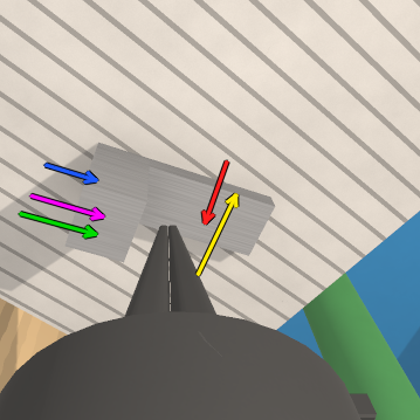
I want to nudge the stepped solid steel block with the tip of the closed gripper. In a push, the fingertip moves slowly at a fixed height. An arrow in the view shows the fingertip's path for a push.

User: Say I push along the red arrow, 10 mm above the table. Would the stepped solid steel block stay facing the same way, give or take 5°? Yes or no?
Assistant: No
